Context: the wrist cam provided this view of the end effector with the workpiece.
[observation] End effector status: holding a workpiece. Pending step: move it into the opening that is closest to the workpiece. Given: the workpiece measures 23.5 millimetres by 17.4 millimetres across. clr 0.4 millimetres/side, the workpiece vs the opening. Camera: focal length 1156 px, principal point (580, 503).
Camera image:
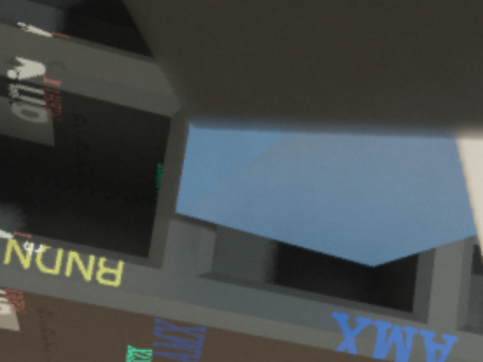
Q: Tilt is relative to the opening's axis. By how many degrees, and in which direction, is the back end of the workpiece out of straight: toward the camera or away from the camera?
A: 10°, toward the camera
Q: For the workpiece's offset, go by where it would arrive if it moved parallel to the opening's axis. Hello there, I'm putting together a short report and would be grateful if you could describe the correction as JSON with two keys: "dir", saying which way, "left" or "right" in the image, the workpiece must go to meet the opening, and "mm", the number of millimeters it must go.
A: {"dir": "right", "mm": 5.7}
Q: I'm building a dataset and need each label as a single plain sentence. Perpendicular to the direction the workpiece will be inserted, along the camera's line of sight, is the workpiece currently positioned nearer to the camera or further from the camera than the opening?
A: It is positioned further from the camera.
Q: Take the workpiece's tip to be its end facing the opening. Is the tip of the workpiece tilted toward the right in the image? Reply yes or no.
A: no
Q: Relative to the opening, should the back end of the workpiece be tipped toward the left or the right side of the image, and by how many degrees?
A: Toward the left side, 14 degrees
